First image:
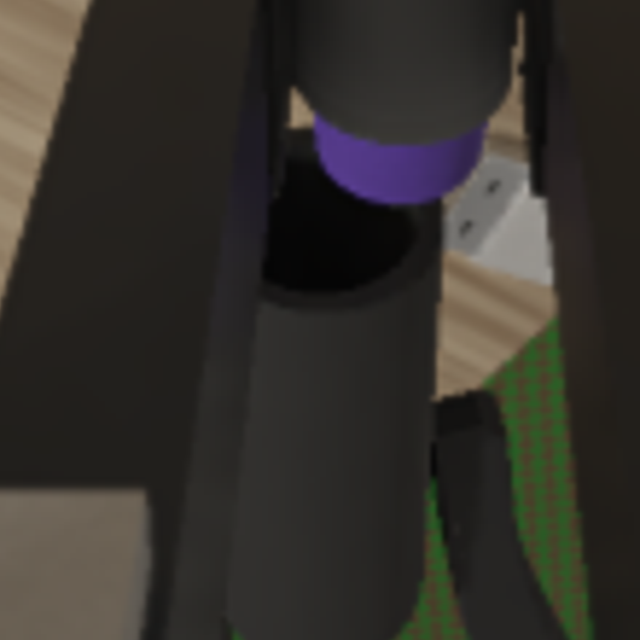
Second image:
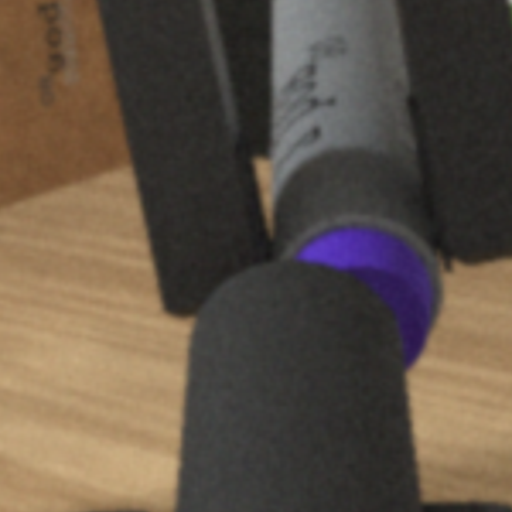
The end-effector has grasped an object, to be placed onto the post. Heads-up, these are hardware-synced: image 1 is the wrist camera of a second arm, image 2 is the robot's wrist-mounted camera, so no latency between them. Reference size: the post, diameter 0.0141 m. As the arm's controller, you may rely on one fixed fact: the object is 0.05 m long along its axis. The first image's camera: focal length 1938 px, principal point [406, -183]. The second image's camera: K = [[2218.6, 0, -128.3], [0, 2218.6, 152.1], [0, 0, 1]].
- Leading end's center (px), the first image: [321, 214]
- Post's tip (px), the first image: [398, 185]
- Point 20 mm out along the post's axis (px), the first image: [391, 346]
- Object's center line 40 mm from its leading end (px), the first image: [320, 509]
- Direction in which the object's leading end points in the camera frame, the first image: [0.03, -0.79, -0.61]
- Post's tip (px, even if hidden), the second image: [362, 350]
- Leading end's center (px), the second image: [294, 355]
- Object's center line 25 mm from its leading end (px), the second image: [297, 487]
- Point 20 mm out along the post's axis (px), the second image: [370, 453]
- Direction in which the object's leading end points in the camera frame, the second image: [0.17, -0.35, 0.92]
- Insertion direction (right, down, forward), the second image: [0.17, -0.35, 0.92]
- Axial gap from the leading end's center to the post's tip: 2 mm
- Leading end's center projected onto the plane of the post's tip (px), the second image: [294, 347]
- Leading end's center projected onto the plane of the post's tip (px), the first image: [321, 198]
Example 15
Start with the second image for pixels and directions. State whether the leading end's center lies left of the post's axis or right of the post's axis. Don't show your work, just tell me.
Left
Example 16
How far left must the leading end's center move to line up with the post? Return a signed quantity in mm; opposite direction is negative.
-6
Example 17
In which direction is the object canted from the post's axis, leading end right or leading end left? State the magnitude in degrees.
0°
